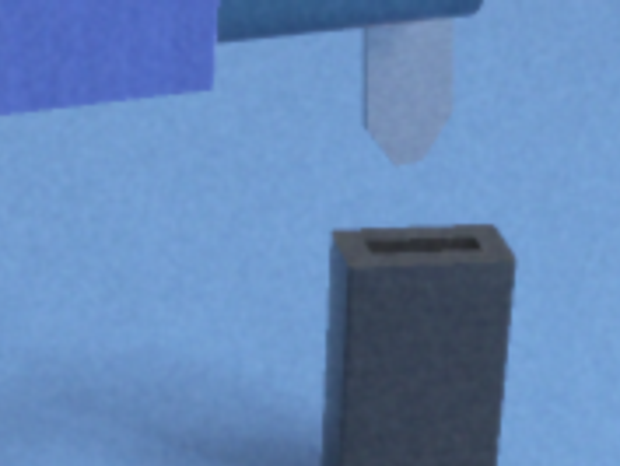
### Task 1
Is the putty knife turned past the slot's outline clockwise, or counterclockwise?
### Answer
counterclockwise
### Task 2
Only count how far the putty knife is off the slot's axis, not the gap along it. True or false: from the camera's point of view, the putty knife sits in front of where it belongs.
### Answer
False
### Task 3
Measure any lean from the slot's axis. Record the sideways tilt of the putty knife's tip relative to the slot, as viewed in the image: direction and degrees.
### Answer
Right, 3.1°
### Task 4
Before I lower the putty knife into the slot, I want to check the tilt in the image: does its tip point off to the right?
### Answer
Yes
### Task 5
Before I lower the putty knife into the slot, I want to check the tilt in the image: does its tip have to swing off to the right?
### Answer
No
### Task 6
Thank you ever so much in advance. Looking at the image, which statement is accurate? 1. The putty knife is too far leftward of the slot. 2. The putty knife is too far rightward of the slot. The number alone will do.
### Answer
1
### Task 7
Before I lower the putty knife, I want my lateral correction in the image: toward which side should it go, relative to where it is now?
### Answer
The right.
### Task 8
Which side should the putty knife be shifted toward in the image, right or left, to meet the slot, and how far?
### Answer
Right, 3.8 mm
